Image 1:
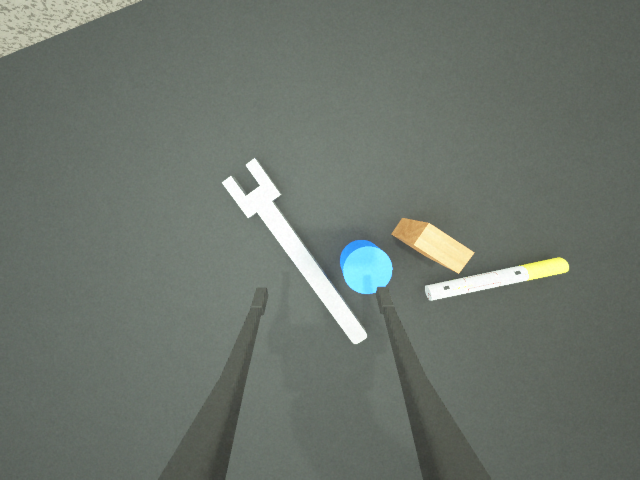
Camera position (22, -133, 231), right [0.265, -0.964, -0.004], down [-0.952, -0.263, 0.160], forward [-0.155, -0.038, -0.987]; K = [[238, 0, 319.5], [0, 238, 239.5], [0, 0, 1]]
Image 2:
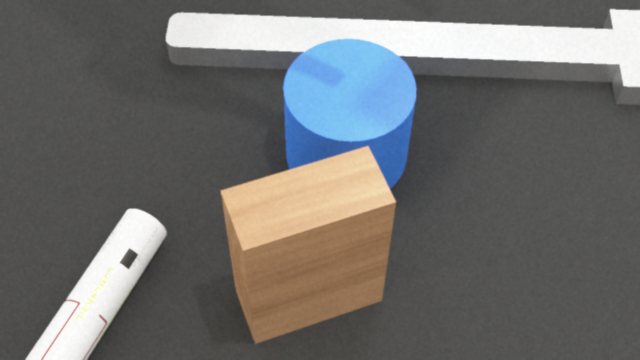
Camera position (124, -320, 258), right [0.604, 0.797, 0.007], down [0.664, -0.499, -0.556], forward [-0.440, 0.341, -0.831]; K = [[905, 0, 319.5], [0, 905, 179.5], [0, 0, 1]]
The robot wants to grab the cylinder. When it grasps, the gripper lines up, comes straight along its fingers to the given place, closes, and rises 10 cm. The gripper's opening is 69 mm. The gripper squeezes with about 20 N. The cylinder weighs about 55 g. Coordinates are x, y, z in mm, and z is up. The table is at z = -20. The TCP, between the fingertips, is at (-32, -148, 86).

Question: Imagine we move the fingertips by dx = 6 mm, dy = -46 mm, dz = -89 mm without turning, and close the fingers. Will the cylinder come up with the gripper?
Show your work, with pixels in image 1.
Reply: Open fingertips: (332, 265) and (401, 264)
Their height above the table: 17 mm
Way in: clear.
The fingers overlap it by 25 mm from their tips.
Width at the pads: 45 mm
Once gripped, the pads press on it head-on.
Weight: about 55 g
Center of mass: (364, 265)
The pads can hold that.
Answer: Yes
